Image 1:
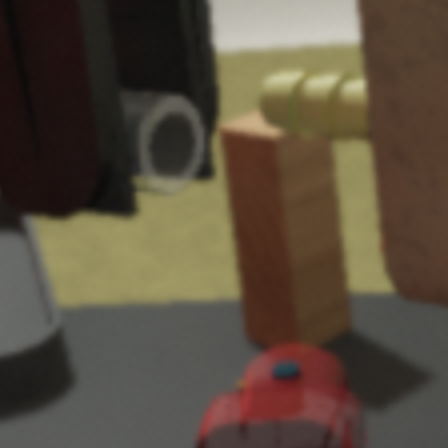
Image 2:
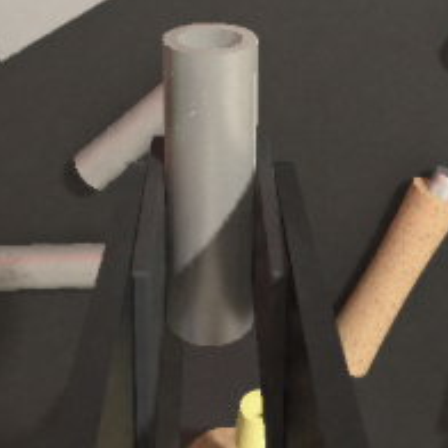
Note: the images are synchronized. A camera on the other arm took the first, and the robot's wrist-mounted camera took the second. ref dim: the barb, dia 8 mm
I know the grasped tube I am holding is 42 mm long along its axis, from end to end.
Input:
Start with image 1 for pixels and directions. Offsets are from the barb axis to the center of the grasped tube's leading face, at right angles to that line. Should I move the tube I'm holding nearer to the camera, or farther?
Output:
I should move it farther.

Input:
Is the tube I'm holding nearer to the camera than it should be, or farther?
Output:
It's nearer than it should be.

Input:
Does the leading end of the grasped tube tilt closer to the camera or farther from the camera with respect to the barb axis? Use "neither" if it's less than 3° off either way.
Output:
neither

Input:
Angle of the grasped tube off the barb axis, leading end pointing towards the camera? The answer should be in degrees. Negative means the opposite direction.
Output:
0
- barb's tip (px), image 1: [275, 101]
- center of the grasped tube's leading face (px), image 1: [172, 145]
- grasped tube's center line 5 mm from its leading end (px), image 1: [142, 142]
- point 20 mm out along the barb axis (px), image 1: [153, 89]
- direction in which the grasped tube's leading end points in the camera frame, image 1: [0.80, 0.10, -0.59]
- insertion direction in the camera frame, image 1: [0.80, 0.10, -0.59]
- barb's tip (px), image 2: [263, 406]
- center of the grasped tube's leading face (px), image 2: [210, 317]
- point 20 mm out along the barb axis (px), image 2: [265, 280]
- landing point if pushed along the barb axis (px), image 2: [210, 383]
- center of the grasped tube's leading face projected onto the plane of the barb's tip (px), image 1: [241, 154]
